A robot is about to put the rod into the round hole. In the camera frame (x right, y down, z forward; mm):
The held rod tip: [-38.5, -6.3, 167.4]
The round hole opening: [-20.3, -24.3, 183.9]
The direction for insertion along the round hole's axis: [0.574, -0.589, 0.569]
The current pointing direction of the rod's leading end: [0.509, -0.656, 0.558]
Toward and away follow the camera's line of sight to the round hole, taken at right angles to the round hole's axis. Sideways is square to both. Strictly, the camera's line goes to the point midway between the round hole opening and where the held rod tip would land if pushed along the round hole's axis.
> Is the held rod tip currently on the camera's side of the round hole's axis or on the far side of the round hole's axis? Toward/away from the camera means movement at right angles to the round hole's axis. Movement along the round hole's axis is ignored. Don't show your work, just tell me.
Far side

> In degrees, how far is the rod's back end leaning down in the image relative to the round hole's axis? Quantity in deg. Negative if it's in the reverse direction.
5

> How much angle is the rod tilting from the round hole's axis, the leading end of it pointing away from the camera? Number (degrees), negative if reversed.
1
